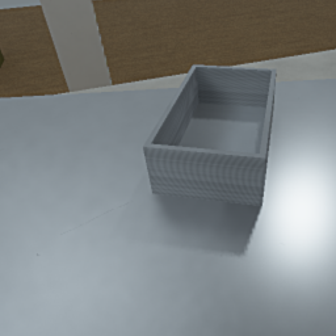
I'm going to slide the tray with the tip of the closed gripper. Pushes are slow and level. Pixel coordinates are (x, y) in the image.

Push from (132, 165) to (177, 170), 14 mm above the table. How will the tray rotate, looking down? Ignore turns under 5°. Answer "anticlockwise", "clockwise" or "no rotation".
anticlockwise

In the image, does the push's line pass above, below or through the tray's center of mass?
Below it

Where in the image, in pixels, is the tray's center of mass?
(222, 129)

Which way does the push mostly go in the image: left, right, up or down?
right
